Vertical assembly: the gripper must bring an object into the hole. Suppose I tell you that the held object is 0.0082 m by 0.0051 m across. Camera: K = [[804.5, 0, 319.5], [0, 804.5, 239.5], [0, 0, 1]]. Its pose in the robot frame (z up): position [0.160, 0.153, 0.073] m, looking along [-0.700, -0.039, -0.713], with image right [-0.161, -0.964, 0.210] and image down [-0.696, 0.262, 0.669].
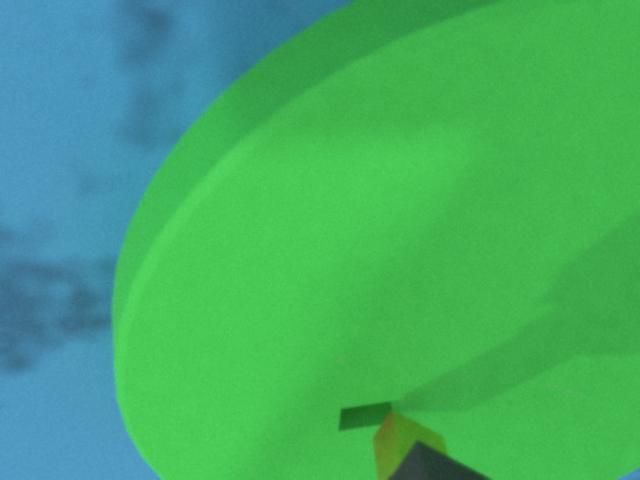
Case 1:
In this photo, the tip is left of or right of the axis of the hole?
right

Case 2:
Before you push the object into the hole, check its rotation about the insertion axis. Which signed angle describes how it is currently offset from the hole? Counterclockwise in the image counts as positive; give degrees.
-30°

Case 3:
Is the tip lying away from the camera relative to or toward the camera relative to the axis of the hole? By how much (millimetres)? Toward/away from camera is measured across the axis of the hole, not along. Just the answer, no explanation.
away, 2 mm

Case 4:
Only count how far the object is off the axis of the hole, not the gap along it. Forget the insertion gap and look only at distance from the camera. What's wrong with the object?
Too far from the camera.

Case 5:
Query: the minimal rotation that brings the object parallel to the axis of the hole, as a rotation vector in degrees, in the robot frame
[7, -28, 0]

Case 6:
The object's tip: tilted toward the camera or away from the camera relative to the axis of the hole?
away

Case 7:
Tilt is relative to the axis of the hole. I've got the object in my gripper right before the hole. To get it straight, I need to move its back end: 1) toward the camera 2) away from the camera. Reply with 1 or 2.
2

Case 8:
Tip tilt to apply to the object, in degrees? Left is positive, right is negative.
+5°

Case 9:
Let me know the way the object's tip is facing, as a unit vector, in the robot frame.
[-0.47, -0.11, -0.87]

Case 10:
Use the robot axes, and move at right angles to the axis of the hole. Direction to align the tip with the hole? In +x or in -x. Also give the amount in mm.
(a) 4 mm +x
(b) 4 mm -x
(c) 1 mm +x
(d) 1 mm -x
c

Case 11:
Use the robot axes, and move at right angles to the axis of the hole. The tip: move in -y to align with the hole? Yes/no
no

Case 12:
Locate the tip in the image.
[407, 437]

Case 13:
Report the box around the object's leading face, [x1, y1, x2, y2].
[372, 408, 443, 464]

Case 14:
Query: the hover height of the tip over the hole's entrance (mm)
4 mm

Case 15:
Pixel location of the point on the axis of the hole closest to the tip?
[376, 440]

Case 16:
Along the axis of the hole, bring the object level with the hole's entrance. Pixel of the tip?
[399, 412]
